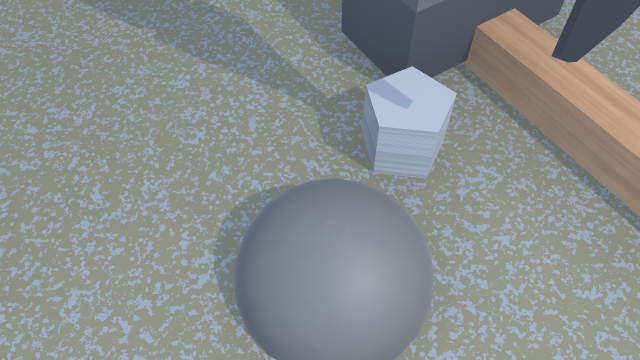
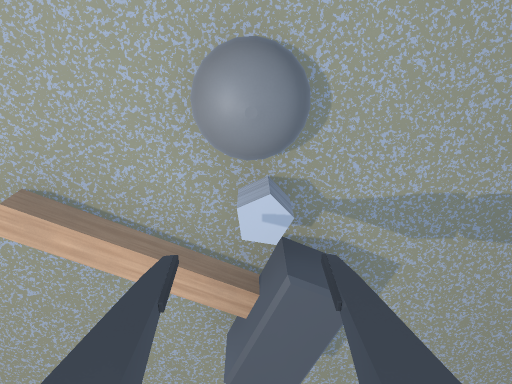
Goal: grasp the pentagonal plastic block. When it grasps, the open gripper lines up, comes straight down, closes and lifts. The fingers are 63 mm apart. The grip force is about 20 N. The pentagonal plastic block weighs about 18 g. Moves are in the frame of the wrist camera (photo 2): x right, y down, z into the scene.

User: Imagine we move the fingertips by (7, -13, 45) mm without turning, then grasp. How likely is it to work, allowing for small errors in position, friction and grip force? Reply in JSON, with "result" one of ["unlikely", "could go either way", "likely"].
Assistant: {"result": "could go either way"}

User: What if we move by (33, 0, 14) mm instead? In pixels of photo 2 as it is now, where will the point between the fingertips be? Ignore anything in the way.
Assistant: (319, 252)

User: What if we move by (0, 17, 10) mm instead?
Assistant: (250, 291)

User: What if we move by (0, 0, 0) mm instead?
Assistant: (250, 258)

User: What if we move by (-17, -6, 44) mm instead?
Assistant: (221, 232)
